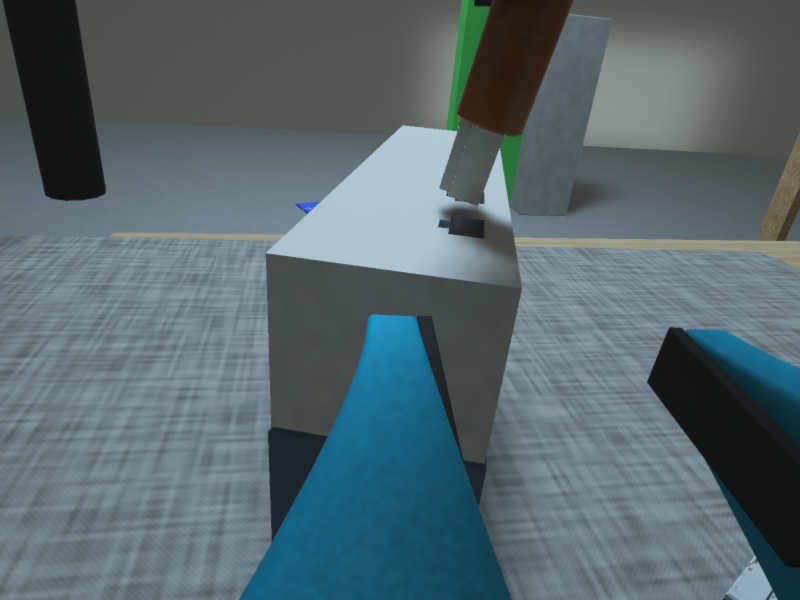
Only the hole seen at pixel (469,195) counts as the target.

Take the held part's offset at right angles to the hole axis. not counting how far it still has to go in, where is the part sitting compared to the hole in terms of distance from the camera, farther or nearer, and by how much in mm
nearer, 12 mm
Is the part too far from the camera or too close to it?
Too close to the camera, by 12 mm.
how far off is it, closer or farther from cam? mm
closer, 12 mm
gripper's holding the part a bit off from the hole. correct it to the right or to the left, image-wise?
to the right
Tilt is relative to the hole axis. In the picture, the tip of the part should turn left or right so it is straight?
right
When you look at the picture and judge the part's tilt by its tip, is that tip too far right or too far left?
The tip is too far left.
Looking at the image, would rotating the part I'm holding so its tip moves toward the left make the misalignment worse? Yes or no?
Yes
